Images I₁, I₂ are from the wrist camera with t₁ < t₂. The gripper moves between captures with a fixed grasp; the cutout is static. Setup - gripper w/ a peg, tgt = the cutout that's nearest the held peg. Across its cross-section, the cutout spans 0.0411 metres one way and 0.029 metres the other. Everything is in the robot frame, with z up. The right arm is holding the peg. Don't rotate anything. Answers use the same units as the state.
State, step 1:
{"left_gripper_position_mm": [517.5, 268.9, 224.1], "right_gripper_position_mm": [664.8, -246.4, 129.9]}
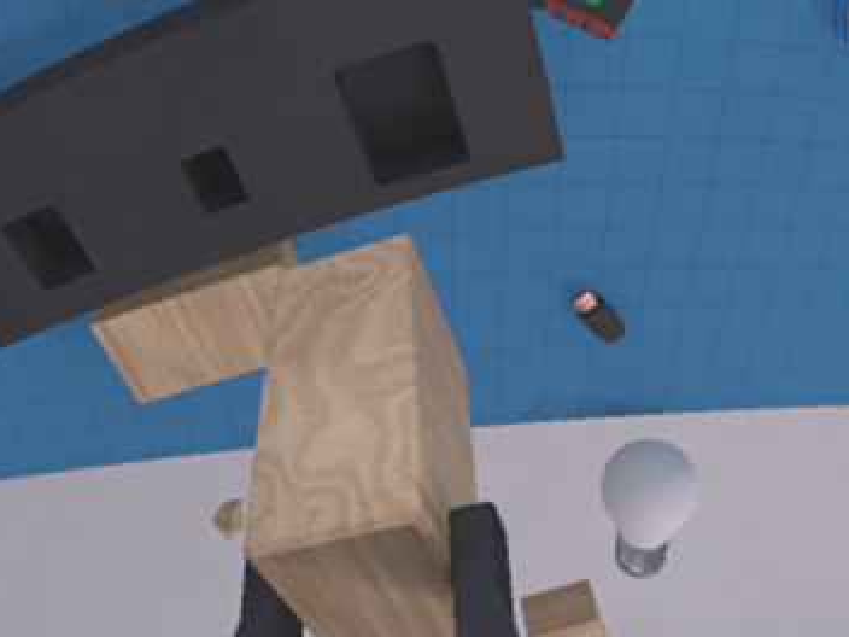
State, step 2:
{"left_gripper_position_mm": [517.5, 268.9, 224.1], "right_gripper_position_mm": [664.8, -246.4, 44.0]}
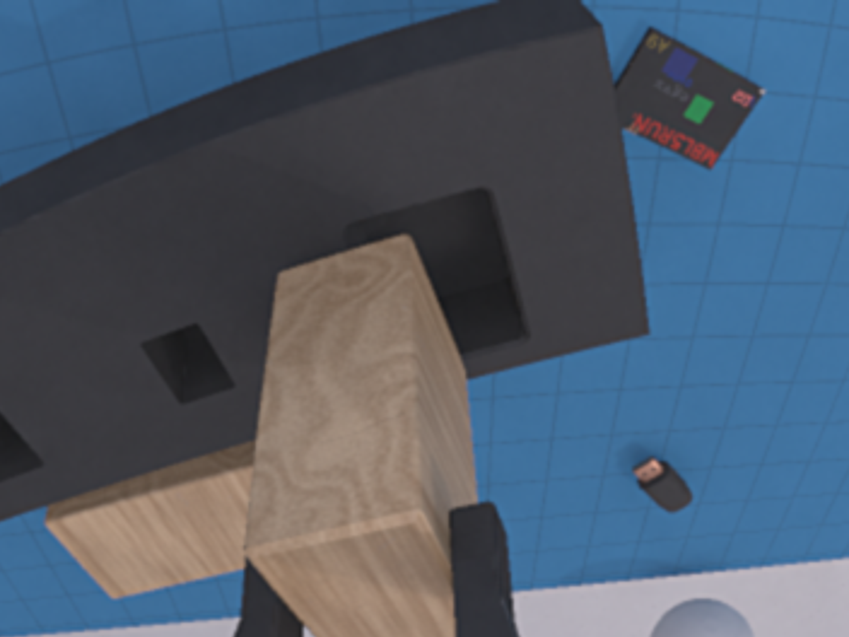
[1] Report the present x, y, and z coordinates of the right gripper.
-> [664.8, -246.4, 44.0]
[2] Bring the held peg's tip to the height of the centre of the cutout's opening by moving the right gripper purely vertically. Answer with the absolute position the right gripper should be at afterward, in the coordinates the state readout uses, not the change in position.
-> [664.8, -246.4, 40.5]
